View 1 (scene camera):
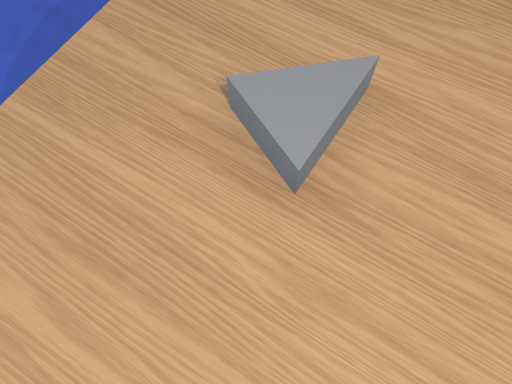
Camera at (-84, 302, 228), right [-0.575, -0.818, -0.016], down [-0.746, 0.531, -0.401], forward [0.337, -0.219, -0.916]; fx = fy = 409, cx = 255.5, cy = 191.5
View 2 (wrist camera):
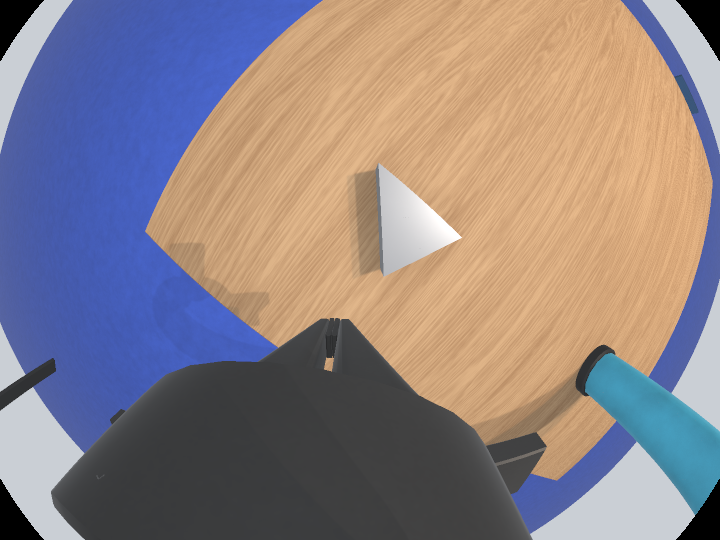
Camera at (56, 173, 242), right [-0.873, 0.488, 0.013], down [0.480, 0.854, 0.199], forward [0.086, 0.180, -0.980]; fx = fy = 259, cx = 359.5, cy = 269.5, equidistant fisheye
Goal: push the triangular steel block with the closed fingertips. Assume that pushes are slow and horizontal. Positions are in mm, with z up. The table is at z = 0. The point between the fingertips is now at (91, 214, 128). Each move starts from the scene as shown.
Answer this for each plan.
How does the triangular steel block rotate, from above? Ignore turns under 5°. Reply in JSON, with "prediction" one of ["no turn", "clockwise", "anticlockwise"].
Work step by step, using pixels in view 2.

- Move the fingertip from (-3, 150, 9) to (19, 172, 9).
Center of mass: (406, 225)
Path: (401, 165) to (392, 196)
Looking along the push, its line passes 18 mm right of the center of mass.
Pushing on the right turns it counterclockwise.
Answer: {"prediction": "anticlockwise"}

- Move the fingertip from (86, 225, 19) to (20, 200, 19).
Center of mass: (406, 225)
Path: (356, 285) to (408, 225)
Looking along the push, its line passes 1 mm right of the center of mass.
The fingertip meets that side 47° from head-on, so it slides along it, and the force ends up right of the center of mass.
That turns it counterclockwise.
Answer: {"prediction": "anticlockwise"}
